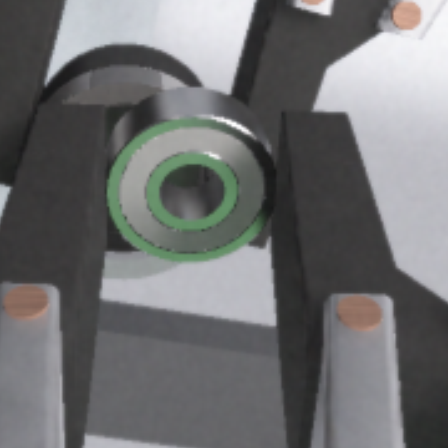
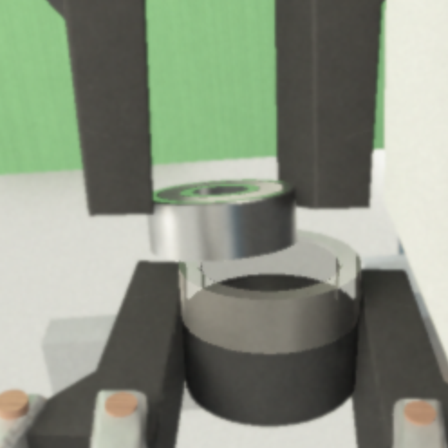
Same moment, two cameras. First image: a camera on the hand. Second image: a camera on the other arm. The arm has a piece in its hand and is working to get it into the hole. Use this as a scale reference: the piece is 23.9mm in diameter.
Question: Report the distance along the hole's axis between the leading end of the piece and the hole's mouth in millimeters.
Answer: 6.5 mm

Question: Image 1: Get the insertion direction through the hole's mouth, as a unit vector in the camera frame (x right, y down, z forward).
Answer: [-0.04, -0.27, 0.96]

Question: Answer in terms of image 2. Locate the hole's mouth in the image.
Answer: [270, 260]

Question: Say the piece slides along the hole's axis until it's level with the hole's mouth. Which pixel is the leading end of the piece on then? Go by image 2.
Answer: [225, 279]

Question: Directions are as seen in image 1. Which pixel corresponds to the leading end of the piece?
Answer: [188, 160]

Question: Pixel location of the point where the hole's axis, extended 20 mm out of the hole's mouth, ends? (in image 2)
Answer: [269, 148]

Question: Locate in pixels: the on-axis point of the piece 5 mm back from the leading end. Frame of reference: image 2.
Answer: [222, 212]

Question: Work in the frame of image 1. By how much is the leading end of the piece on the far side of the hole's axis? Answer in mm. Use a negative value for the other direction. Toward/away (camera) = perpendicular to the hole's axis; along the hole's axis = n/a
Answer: -5.3

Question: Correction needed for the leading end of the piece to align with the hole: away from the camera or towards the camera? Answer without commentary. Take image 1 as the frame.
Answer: Away

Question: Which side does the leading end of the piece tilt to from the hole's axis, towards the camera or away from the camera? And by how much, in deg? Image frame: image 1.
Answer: 9.9 deg towards

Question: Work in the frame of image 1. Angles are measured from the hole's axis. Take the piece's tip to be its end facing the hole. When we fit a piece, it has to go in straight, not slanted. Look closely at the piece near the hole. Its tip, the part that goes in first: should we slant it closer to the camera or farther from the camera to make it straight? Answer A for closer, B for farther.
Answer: B

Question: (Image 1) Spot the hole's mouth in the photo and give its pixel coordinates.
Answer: [125, 183]

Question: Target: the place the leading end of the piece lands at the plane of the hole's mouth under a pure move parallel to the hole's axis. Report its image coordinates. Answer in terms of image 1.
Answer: [185, 145]

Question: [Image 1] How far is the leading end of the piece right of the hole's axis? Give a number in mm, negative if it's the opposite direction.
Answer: 9.5

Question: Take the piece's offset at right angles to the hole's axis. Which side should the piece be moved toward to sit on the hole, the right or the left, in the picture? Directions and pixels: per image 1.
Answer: left

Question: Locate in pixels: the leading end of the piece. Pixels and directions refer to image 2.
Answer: [224, 243]

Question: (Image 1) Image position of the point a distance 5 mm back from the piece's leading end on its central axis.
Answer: [190, 178]

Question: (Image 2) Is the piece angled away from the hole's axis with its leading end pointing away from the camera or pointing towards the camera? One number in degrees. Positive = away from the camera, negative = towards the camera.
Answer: -9.5

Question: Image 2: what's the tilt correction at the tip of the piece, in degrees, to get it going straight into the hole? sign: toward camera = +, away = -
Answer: -9.5°
